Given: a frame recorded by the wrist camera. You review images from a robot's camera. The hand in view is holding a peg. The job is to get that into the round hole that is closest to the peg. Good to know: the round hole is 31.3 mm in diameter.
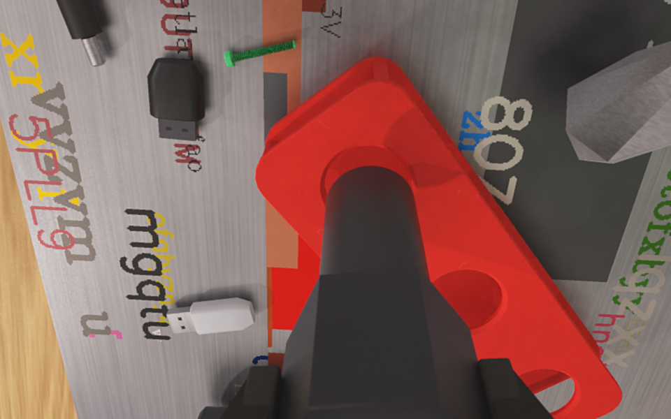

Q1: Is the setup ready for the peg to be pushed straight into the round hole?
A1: Yes. It's lined up and straight, so push it straight in.
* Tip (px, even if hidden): (370, 203)
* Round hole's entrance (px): (368, 188)
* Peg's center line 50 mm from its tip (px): (374, 295)
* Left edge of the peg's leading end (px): (331, 205)
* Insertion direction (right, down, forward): [0.03, -0.50, 0.87]
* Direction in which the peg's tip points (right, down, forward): [0.03, -0.50, 0.87]
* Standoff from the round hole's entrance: 11.2 mm
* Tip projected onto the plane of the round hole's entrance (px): (369, 187)
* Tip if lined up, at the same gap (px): (369, 203)
